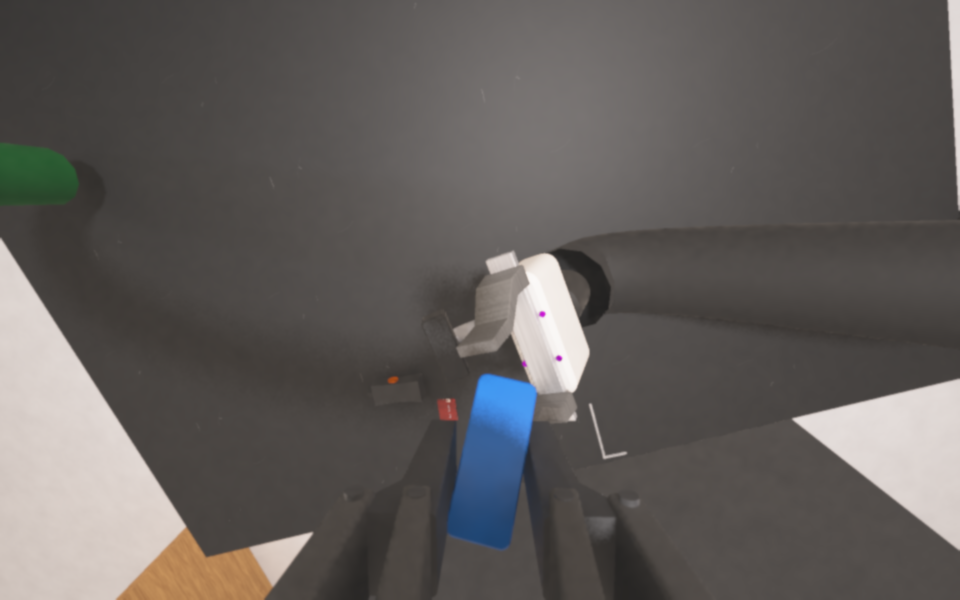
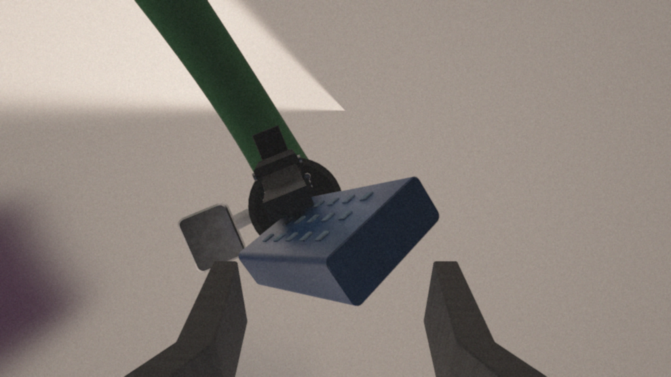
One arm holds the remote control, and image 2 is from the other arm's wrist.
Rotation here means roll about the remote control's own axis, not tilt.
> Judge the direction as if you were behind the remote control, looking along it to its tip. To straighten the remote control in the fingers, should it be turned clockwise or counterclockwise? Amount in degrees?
Counterclockwise, 12°
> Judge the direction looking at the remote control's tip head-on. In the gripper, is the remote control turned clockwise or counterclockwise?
Counterclockwise
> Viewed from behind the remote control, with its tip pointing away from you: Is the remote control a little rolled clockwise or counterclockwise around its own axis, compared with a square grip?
Clockwise
